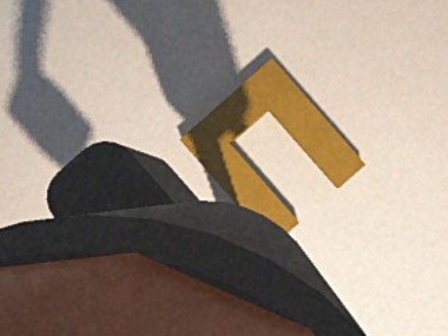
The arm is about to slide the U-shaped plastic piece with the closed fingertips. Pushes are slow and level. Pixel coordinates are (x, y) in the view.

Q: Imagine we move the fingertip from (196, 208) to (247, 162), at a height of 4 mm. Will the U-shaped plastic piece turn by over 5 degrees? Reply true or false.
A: false
